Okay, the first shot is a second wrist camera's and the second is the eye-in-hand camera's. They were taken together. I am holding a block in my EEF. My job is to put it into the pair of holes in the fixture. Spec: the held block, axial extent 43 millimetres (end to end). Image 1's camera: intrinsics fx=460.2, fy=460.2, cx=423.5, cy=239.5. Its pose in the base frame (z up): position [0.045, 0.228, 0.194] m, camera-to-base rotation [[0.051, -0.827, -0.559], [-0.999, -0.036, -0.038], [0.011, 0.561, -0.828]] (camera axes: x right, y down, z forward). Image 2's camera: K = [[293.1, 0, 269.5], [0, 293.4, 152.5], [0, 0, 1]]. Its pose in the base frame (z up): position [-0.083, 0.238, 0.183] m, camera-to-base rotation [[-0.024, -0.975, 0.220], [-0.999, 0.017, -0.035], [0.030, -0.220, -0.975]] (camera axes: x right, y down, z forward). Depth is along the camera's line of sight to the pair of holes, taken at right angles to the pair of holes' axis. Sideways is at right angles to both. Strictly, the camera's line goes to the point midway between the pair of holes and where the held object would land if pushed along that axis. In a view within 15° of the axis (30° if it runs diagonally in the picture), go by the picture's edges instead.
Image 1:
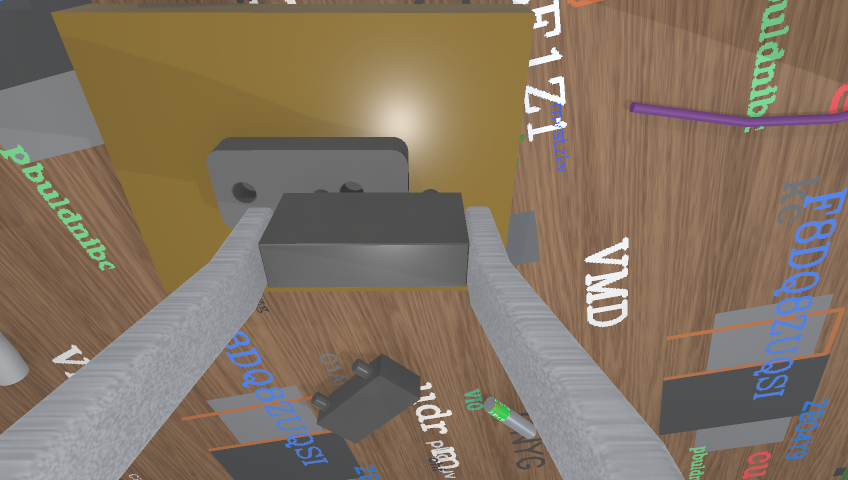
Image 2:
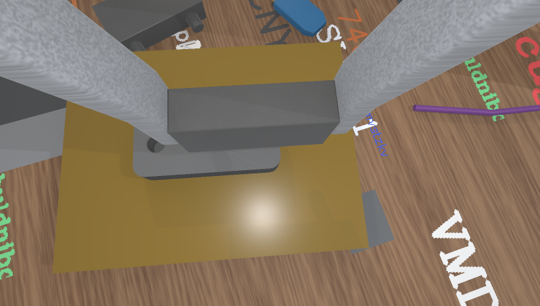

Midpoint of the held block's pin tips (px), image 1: (376, 198)
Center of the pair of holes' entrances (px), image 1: (297, 193)
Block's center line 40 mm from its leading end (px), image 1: (366, 260)
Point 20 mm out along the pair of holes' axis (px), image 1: (285, 220)
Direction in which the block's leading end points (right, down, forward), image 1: [-0.01, -0.56, 0.83]
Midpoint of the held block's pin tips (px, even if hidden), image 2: (255, 137)
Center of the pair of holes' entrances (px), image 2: (196, 141)
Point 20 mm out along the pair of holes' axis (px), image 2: (186, 129)
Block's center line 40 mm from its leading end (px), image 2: (253, 108)
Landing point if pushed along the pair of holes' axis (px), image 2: (255, 138)
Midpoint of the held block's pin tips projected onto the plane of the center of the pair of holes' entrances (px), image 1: (376, 194)

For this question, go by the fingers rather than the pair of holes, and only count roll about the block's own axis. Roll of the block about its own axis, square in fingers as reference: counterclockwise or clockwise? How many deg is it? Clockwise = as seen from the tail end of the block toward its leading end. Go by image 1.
0 deg

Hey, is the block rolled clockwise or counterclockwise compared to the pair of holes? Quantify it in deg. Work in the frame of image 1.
0 deg

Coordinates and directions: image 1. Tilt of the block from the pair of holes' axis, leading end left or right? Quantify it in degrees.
0 deg

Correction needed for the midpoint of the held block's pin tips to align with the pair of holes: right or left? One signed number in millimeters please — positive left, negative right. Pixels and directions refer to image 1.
29.0

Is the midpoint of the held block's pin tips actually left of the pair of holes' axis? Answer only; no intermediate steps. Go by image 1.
No
